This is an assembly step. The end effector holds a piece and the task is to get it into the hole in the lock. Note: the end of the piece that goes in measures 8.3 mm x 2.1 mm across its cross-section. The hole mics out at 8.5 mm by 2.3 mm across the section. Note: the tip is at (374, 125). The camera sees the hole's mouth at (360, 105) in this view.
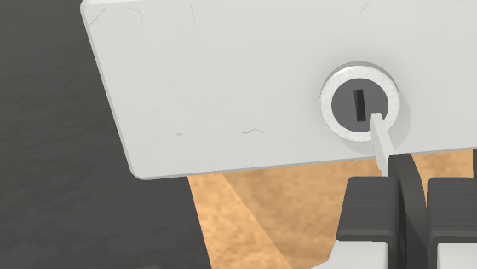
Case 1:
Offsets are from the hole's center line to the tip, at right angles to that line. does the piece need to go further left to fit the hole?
yes
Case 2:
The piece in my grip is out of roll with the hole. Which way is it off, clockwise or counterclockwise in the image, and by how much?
Clockwise, by 4°.
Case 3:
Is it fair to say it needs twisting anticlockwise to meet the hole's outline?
Yes
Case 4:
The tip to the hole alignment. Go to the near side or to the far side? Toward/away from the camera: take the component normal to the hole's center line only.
Far side
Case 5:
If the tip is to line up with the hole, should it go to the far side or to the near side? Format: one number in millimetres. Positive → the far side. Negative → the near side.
+1.9
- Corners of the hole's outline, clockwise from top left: (353, 90), (362, 89), (366, 121), (357, 121)
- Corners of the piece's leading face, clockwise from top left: (369, 120), (379, 120), (379, 130), (369, 131)
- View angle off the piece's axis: 23°
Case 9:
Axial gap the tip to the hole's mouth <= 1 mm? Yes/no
No
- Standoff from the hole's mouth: 17.9 mm
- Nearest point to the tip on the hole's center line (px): (360, 133)
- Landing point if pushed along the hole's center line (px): (372, 98)
